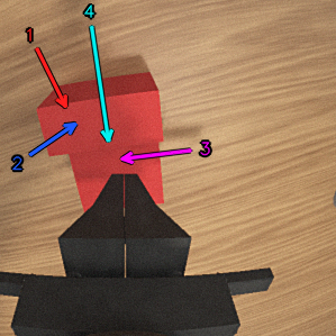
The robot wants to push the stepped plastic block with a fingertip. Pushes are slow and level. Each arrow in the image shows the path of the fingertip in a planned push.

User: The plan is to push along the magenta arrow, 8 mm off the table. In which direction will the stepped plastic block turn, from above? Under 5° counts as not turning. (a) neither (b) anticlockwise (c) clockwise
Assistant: c
